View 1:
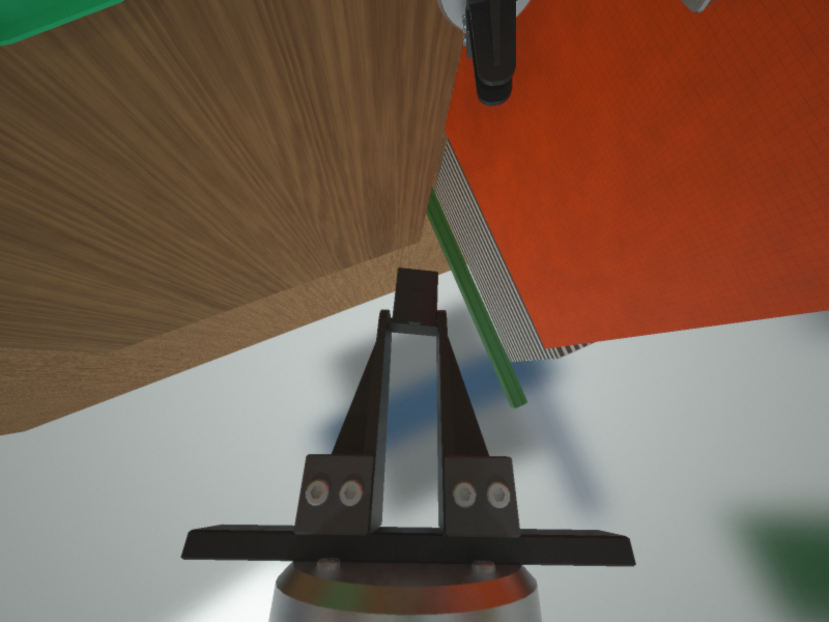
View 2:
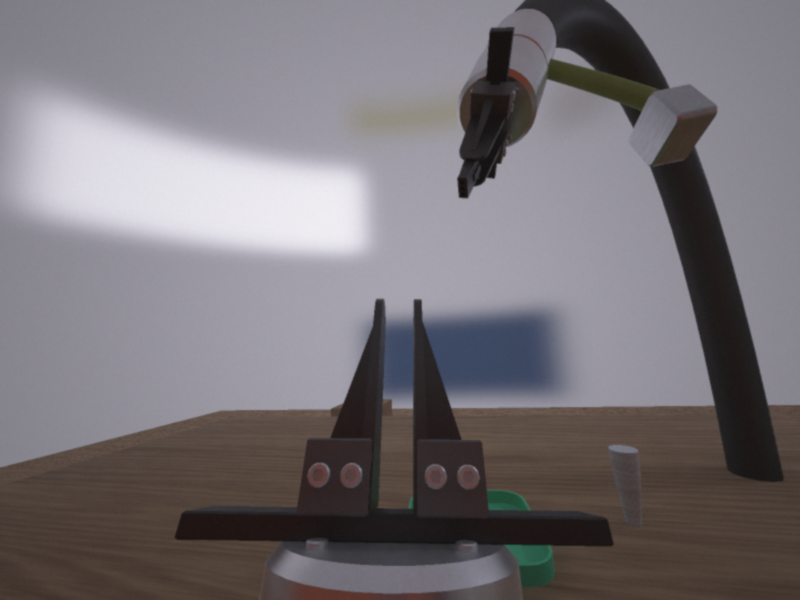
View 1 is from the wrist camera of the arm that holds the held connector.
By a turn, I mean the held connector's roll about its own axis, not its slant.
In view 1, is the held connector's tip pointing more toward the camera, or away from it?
away
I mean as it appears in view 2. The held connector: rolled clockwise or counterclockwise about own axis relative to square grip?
counterclockwise
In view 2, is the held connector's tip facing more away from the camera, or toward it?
toward
